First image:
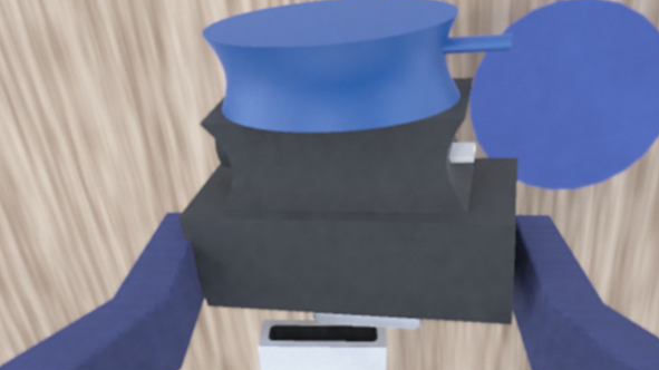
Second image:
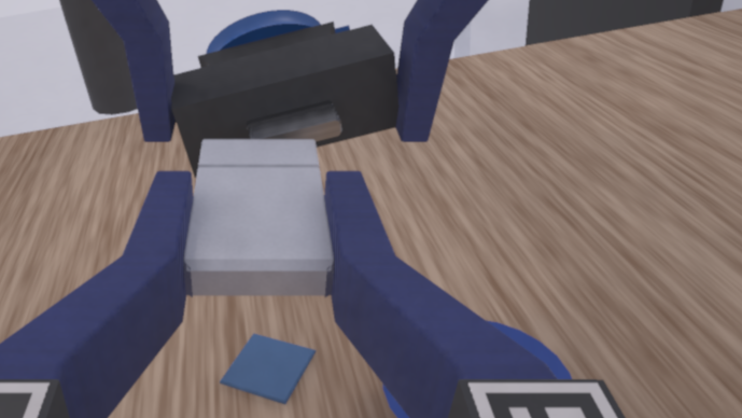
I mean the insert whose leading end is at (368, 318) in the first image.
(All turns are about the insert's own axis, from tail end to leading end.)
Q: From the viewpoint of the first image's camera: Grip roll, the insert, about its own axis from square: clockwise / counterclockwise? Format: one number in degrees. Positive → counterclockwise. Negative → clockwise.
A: -12
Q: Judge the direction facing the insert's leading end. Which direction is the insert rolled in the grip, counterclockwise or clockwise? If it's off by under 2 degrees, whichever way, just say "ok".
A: counterclockwise
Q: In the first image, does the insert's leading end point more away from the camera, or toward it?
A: away
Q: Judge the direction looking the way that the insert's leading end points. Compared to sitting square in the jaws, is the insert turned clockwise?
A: yes
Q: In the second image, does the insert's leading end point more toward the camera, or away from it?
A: toward
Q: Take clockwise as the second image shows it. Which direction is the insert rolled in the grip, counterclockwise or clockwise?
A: counterclockwise
